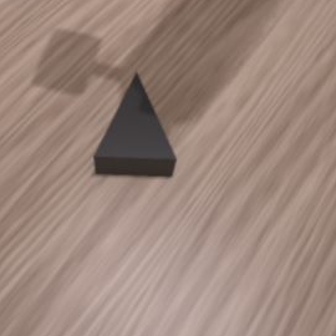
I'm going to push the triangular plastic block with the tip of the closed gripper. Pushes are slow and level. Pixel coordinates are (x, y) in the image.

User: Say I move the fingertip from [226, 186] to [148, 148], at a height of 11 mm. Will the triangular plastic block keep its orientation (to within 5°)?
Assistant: No
